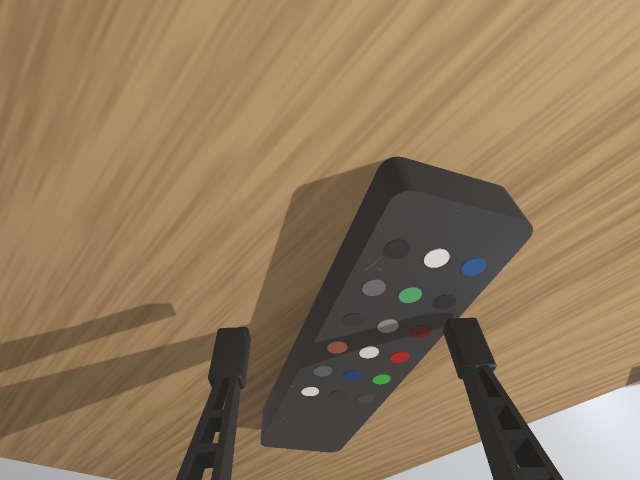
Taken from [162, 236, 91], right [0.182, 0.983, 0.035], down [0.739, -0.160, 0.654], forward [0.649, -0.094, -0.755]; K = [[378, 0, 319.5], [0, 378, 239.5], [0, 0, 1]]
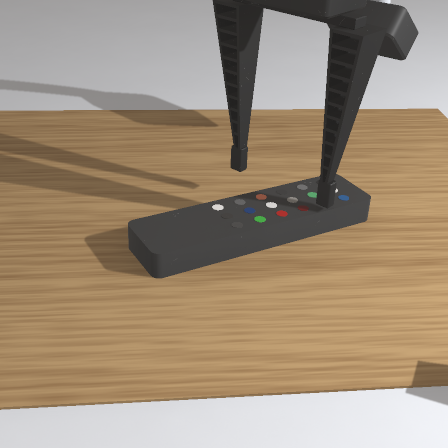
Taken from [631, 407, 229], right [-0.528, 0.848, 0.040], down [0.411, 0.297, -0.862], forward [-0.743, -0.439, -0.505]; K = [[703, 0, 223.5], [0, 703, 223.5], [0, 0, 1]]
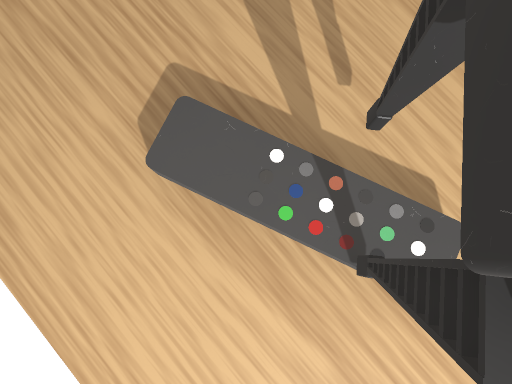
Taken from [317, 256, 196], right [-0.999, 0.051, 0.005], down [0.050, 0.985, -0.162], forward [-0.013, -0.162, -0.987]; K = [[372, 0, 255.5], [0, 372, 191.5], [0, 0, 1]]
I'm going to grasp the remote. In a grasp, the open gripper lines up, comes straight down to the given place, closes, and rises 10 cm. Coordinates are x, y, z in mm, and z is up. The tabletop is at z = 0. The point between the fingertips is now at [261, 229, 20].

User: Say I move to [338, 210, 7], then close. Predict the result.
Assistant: It's held firmly, and lifts cleanly.

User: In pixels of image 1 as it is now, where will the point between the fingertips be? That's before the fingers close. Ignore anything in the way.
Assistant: [326, 405]

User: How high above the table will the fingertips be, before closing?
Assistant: 7 mm

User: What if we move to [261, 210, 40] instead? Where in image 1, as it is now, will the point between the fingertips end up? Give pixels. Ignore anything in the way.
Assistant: [283, 398]

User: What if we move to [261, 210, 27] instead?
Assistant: [286, 355]

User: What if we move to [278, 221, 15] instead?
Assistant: [329, 346]

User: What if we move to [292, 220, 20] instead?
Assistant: [333, 381]

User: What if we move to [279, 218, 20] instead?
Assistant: [321, 363]
